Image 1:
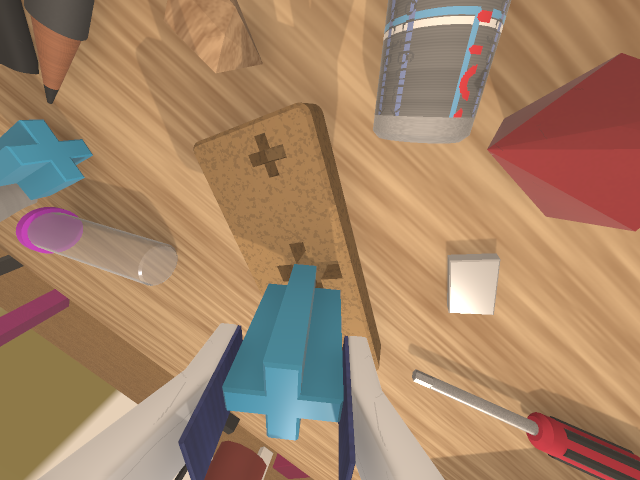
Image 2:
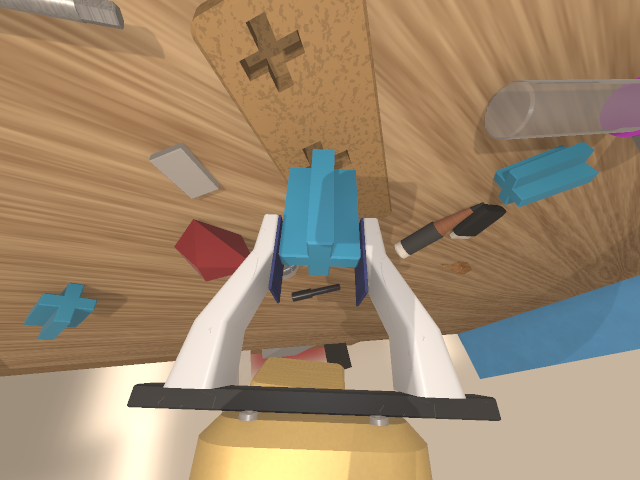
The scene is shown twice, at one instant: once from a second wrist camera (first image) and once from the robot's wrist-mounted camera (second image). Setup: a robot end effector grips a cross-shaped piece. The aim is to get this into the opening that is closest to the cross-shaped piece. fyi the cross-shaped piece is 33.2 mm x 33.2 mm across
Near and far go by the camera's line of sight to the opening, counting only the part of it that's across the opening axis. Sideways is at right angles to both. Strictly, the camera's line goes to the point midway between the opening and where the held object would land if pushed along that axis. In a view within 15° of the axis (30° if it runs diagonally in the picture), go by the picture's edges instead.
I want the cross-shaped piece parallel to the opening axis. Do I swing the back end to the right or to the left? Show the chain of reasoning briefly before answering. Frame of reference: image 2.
Tip at [322, 174]
30 mm back along its center line: [320, 222]
If it were straight, that would be at [336, 217]
The difference has a component of 16.0 px to the left
At about 2.19 px/mm, that's 16.0 / 2.19 = 7.3 mm
Its back end leans asin(7.3 / 30) = 14° that way, so its tip points to the right
Final answer: Right
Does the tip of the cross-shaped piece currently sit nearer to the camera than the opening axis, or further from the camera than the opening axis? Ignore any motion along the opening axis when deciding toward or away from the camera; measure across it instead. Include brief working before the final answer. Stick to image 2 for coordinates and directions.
Image 2: tip at [322, 174], opening at [321, 168]
Image 1: tip at [304, 294], opening at [308, 271]
Let g be the gap along the axis, d the offset away from image 2's camera, and s the offset to the right in image 2
s ≈ -0.4 mm
In image 2 it looks 2.9 mm out along the axis: 0.65 g + 0.76 d = 2.9
In image 1 it looks 10.1 mm out along the axis: 0.66 g - 0.6 d + 0.45 s = 10.1
Solving: g = 10.7 mm, d = -5.3 mm
Final answer: Nearer
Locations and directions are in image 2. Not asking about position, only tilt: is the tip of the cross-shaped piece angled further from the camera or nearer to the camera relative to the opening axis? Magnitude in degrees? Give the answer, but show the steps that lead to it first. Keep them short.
Tip at [322, 174]
30 mm back along its center line: [320, 222]
If it were straight, that would be at [336, 217]
The difference has a component of 1.2 px further from the camera
At about 1.33 px/mm, that's 1.2 / 1.33 = 0.9 mm
Its back end leans asin(0.9 / 30) = 2° that way, so its tip points nearer to the camera
Final answer: Nearer, 2 degrees
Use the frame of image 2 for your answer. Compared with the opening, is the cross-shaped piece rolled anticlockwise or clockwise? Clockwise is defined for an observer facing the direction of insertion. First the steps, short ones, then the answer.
Across its tip, its midline runs from [292, 173] to [352, 175]
Matched to the opening, that would run from [295, 180] to [352, 167]
So it's rolled about 20° clockwise
Final answer: Clockwise
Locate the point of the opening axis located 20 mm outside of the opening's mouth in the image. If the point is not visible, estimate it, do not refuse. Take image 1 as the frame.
[293, 298]
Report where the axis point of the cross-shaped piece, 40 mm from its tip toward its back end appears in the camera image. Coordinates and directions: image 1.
[288, 373]
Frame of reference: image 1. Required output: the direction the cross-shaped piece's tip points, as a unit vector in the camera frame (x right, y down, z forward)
[0.06, -0.41, 0.91]
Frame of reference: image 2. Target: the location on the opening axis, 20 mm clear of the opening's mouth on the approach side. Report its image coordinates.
[329, 193]
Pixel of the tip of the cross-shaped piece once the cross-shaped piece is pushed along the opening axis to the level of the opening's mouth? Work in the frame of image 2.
[318, 161]
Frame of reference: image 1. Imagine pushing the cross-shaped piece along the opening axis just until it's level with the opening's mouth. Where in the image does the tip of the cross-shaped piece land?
[311, 280]
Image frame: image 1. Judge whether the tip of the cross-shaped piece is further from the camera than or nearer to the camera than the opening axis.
Further
